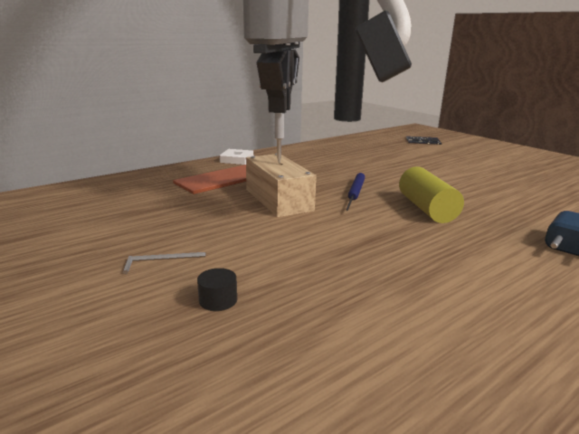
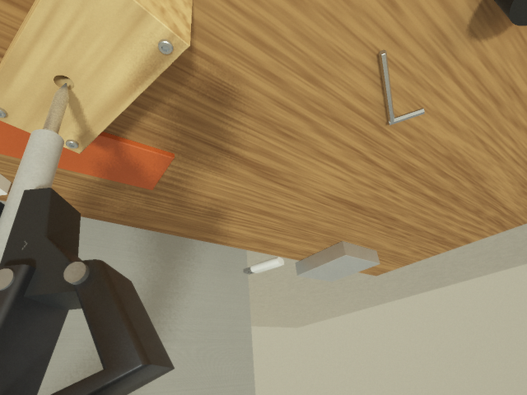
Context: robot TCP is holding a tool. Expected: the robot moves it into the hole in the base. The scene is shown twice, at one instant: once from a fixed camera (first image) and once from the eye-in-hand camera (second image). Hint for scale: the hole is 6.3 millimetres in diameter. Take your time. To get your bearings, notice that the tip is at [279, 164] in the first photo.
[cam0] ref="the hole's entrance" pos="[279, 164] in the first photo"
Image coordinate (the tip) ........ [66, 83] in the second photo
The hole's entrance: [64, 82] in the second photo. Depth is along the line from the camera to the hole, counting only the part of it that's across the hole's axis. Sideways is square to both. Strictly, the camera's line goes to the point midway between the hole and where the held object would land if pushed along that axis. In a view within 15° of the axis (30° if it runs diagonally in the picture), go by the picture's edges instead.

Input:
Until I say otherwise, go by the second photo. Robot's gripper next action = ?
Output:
It's lined up and straight, so guide it straight in.
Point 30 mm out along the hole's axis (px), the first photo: [279, 132]
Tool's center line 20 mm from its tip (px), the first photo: [279, 143]
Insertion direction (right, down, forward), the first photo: [-0.02, 0.92, 0.40]
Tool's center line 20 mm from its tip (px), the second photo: [52, 126]
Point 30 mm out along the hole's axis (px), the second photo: [41, 149]
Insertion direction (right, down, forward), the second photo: [-0.09, -0.86, 0.50]
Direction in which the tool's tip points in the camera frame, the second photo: [-0.09, -0.86, 0.50]
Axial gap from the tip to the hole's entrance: 0.2 mm
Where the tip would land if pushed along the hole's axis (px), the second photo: [66, 83]
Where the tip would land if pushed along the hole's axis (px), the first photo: [279, 164]
